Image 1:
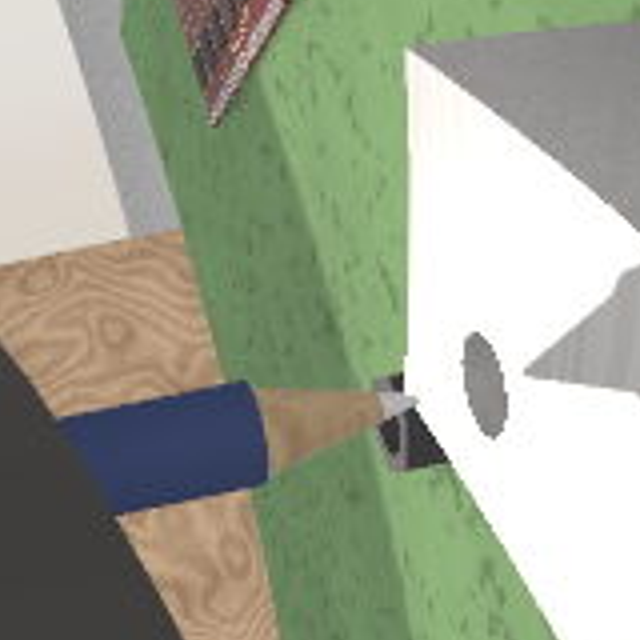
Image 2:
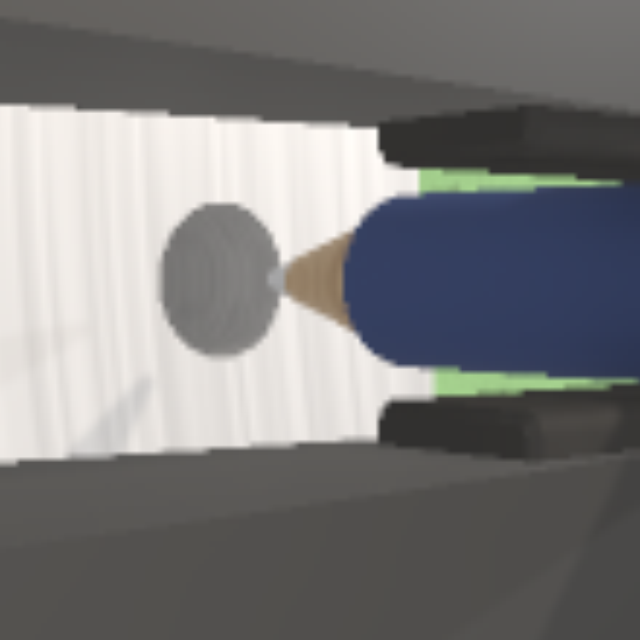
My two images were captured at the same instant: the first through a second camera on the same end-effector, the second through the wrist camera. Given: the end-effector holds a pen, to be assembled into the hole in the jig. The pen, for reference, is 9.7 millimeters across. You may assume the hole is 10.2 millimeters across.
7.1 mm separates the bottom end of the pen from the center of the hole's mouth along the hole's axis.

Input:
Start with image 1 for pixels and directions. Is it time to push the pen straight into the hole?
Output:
Yes. It's lined up and straight, so guide it straight in.
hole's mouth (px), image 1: [483, 385]
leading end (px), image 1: [417, 398]
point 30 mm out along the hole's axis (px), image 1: [186, 447]
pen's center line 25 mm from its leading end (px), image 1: [164, 451]
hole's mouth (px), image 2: [221, 280]
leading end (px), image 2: [272, 279]
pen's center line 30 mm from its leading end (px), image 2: [552, 281]
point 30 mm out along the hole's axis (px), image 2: [472, 279]
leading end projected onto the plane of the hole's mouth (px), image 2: [223, 279]
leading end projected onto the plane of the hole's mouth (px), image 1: [483, 384]
